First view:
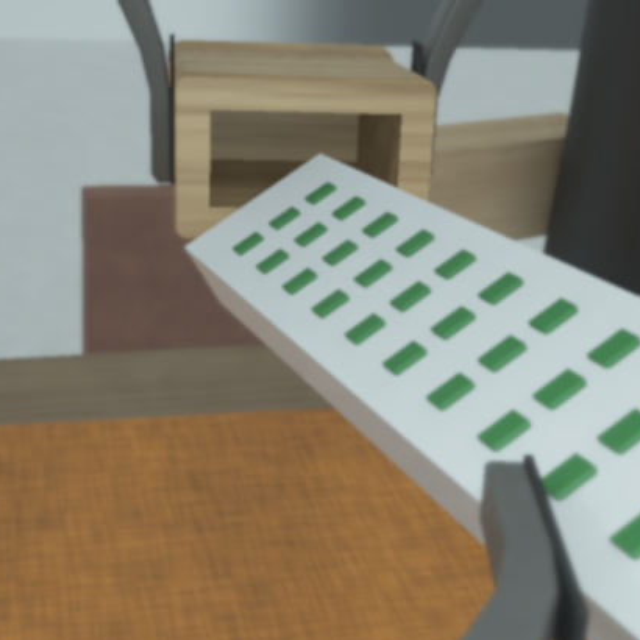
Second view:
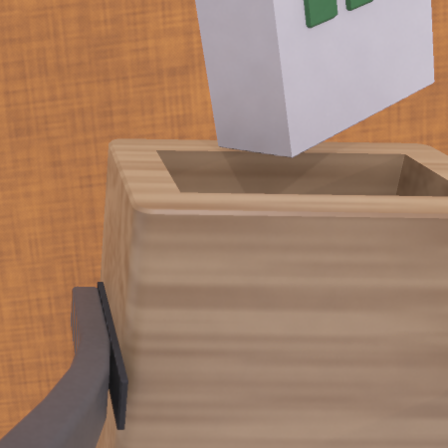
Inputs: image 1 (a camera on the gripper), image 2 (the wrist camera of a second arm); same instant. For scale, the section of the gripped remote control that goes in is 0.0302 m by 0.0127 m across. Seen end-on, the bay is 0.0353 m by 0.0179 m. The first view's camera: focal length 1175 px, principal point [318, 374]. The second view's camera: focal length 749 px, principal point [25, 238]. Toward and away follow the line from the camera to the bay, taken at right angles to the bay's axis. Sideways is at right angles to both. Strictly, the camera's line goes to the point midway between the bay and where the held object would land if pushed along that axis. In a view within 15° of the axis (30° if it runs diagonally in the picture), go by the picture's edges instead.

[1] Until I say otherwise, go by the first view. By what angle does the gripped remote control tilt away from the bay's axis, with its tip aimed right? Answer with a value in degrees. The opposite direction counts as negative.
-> -15
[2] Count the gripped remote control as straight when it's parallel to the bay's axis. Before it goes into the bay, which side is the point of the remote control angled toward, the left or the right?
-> It's angled toward the left.
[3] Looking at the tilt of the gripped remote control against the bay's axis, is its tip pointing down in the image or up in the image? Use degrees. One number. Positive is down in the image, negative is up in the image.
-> -1
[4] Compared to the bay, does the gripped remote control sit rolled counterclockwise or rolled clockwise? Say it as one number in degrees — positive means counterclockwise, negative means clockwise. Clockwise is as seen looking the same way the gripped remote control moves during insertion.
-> 32
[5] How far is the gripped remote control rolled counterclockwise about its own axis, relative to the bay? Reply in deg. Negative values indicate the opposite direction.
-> 32
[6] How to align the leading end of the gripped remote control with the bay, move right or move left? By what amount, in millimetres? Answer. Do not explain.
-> right, 7 mm
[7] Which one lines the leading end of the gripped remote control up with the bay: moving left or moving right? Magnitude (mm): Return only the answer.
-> right, 7 mm
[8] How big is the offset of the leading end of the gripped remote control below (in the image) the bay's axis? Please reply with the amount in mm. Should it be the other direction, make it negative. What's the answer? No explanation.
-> 11
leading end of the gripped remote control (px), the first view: [269, 227]
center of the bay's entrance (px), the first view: [305, 161]
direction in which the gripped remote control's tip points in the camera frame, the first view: [-0.37, -0.33, 0.87]
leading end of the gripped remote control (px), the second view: [327, 115]
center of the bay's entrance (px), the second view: [302, 171]
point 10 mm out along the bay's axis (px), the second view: [315, 95]
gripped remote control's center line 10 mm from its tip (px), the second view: [320, 45]
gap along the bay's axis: 5 mm
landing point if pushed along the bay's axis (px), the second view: [321, 147]
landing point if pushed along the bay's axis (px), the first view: [267, 222]
